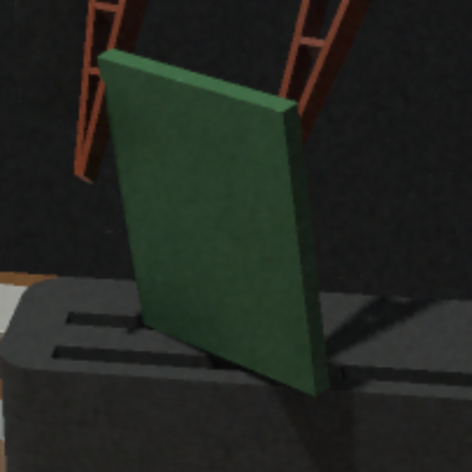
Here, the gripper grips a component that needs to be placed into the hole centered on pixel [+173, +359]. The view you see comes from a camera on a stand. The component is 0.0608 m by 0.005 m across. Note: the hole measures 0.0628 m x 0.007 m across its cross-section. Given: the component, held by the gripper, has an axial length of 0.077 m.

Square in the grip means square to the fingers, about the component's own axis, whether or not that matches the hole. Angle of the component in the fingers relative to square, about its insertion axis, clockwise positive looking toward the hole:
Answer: +22°
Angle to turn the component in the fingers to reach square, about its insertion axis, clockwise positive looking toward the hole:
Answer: -22°
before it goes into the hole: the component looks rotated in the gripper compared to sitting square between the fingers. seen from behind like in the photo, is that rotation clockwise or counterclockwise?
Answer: clockwise
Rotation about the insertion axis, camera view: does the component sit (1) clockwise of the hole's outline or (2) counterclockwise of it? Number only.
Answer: 1
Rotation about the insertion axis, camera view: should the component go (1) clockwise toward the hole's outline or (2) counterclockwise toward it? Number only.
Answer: 2
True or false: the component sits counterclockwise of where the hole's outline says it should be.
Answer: False.
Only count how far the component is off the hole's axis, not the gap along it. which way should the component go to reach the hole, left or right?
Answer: left
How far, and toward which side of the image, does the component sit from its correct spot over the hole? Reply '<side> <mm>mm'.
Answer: right 15.1mm
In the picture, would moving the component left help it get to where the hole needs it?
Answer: Yes
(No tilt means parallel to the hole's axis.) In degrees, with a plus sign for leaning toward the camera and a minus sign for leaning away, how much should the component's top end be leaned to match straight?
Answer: -3°
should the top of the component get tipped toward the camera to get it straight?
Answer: no
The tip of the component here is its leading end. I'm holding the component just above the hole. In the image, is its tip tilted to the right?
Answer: Yes
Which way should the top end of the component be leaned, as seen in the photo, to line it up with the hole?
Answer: Right
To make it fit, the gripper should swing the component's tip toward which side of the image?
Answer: Left
